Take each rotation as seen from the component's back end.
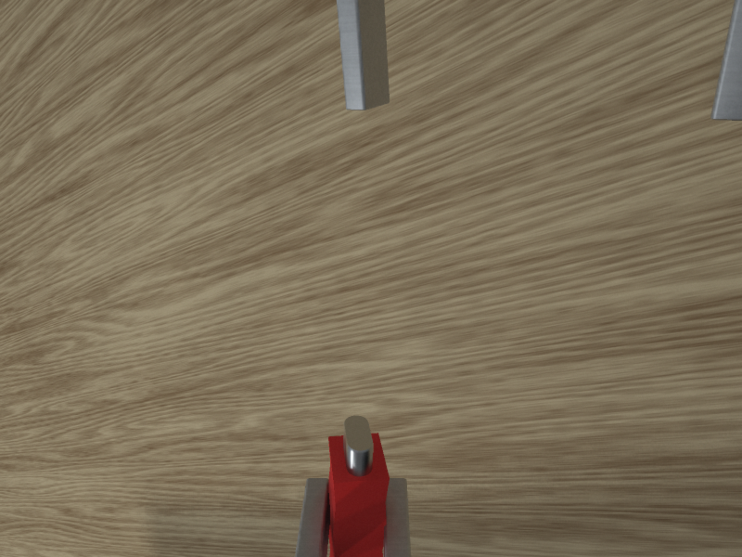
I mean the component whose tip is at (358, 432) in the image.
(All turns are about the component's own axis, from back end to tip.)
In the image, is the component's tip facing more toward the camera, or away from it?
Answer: toward
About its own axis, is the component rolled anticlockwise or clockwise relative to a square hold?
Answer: clockwise
